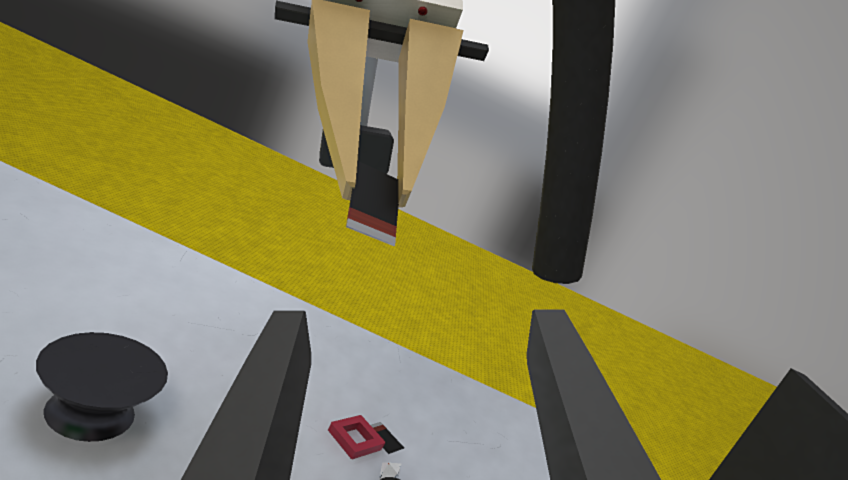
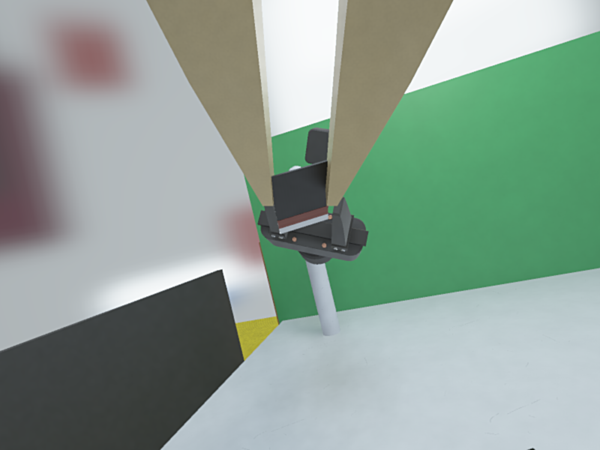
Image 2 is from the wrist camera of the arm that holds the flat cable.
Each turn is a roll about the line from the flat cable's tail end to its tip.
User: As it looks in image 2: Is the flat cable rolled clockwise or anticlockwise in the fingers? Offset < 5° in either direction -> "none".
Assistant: Anticlockwise
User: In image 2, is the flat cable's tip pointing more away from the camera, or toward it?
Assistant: Away
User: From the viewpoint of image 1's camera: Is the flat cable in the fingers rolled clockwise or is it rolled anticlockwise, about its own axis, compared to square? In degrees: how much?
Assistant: Clockwise, 18.1°
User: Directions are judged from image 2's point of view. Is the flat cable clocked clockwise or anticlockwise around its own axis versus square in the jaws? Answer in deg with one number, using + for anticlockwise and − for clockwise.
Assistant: 18.1
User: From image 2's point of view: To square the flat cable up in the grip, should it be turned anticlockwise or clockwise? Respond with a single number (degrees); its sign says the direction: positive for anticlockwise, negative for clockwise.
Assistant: -18.1
